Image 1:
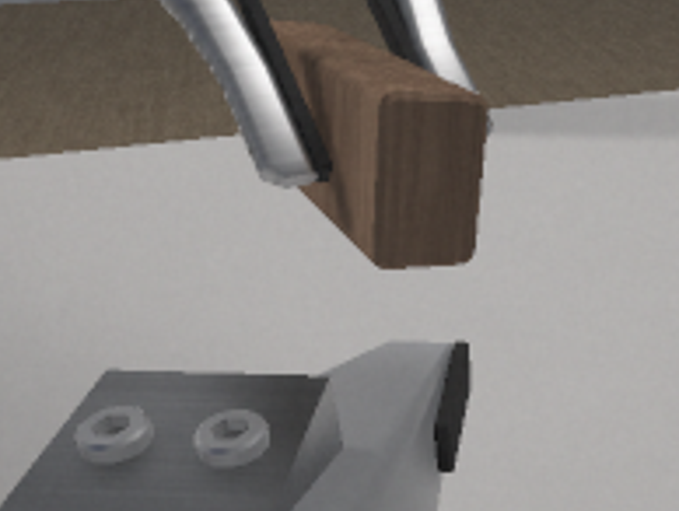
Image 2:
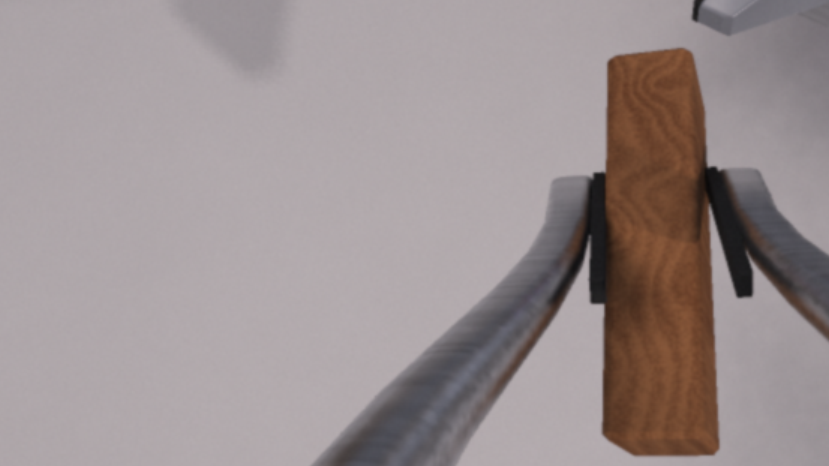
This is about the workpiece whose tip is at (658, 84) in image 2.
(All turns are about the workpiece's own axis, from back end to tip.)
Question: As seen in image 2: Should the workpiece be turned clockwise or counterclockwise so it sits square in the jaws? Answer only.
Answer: clockwise
